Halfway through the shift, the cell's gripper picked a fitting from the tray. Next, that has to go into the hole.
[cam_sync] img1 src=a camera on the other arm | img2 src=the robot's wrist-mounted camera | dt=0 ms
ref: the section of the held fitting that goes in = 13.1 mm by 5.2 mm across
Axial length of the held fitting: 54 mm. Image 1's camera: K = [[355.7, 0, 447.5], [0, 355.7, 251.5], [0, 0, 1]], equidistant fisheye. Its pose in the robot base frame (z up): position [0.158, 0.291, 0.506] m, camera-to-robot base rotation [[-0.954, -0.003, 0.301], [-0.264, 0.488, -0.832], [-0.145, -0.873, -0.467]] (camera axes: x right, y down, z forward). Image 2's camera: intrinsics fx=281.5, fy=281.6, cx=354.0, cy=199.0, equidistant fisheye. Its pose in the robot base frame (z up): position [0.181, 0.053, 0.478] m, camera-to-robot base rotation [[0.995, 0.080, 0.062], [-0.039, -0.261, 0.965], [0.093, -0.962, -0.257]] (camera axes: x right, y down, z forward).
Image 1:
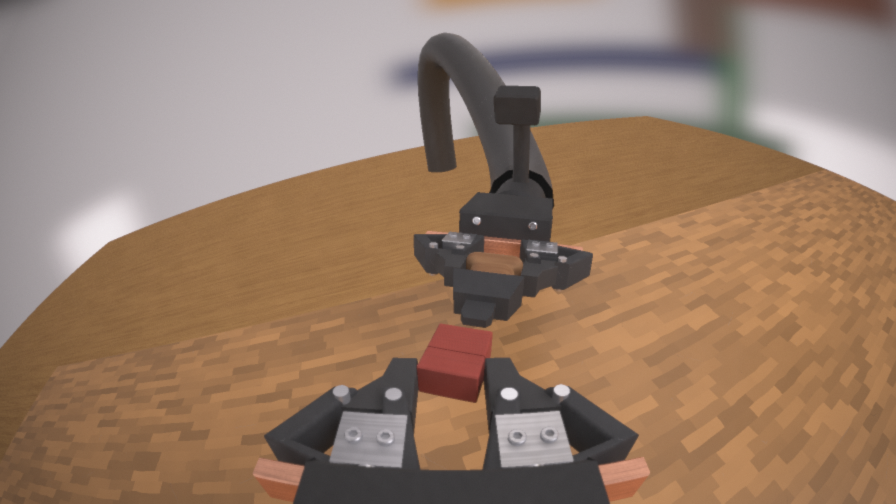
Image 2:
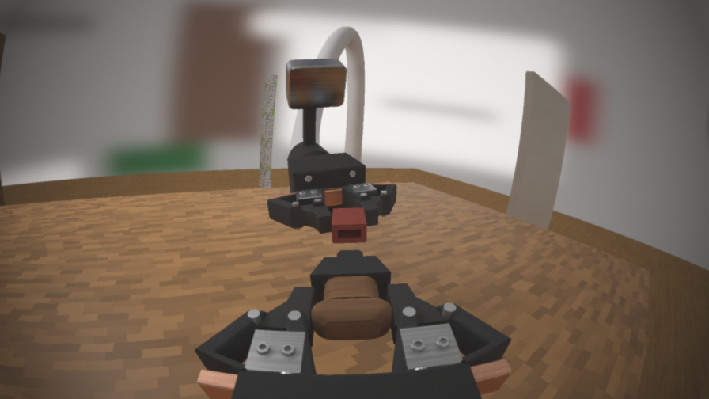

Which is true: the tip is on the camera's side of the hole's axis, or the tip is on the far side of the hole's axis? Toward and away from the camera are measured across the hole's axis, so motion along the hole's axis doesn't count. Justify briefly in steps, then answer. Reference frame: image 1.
Image 1: tip at (474, 322), hole at (465, 340)
Image 2: tip at (349, 253), hole at (349, 233)
Let g be the gap along the axis, d the offset away from image 1's camera, and s the offset to the right in image 1
s ≈ 0.8 mm
In image 1 it looks 8.1 mm out along the axis: 0.65 g - 0.76 d = 8.1
In image 2 it looks 10.1 mm out along the axis: 0.47 g + 0.85 d + 0.24 s = 10.1
Solving: g = 15.8 mm, d = 2.9 mm
Final answer: Far side
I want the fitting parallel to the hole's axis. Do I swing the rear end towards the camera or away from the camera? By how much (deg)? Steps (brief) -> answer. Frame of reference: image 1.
Tip at (474, 322)
50 mm back along its center line: (494, 268)
If it were straight, that would be at (494, 268)
The difference has a component of 0.2 px towards the camera
At about 1.69 px/mm, that's 0.2 / 1.69 = 0.1 mm
Its rear end leans asin(0.1 / 50) = 0° that way
Final answer: 0°
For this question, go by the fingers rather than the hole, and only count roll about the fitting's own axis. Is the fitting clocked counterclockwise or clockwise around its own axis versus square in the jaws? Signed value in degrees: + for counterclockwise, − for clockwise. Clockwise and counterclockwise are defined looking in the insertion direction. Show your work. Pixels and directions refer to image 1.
Across its tip, its midline runs from (462, 320) to (485, 324)
Square in the fingers, that would run from (462, 320) to (485, 324)
So it's rolled about 0°
Final answer: 0
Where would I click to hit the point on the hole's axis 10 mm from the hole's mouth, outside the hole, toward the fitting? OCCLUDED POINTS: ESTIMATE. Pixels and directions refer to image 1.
(471, 324)
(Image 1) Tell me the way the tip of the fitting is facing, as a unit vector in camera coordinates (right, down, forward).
[-0.28, 0.40, -0.87]
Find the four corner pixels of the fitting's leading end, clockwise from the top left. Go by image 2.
(340, 250), (359, 249), (359, 256), (340, 256)
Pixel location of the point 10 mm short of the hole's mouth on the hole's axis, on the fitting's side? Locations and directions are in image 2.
(349, 242)
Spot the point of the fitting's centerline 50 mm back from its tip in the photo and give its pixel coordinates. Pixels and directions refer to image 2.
(352, 322)
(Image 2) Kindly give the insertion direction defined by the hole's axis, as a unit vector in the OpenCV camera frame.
[-0.03, -0.35, 0.93]
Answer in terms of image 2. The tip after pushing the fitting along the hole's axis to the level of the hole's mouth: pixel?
(349, 238)
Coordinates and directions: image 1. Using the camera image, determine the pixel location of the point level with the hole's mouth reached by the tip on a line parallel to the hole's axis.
(464, 346)
